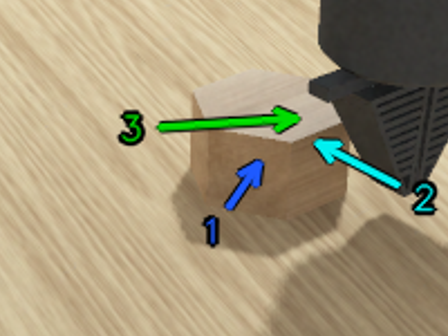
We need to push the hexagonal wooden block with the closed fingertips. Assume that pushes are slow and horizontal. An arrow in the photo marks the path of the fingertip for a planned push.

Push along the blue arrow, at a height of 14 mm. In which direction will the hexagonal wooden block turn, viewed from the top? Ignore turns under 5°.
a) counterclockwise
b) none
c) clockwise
b
